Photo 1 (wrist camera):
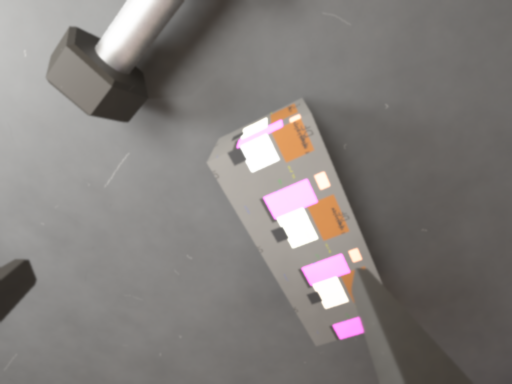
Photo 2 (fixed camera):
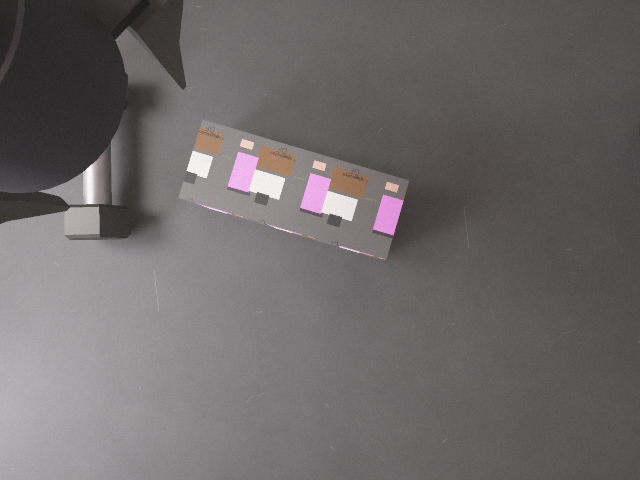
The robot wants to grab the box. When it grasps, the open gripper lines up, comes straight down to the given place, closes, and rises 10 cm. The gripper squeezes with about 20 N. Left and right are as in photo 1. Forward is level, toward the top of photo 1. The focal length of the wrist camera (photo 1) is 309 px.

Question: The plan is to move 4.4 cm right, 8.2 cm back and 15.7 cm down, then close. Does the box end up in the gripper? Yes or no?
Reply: No

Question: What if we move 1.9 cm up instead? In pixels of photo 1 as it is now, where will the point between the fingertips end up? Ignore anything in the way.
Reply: [173, 323]
